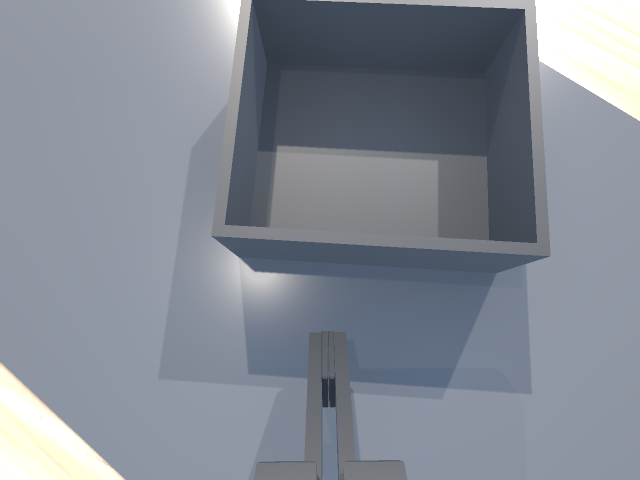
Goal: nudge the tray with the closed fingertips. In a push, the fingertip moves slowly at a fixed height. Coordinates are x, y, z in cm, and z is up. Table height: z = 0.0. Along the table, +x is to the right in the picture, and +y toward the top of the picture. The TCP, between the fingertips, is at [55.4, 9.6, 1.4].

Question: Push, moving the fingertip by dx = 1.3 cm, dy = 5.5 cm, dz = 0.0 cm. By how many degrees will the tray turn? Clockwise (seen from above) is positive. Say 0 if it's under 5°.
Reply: 0

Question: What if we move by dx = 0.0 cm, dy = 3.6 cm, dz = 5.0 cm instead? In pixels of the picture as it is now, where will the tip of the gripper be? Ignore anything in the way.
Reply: [327, 216]

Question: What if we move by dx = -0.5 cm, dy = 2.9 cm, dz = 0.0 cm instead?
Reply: [315, 266]

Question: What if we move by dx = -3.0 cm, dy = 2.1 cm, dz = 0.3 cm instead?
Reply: [247, 287]
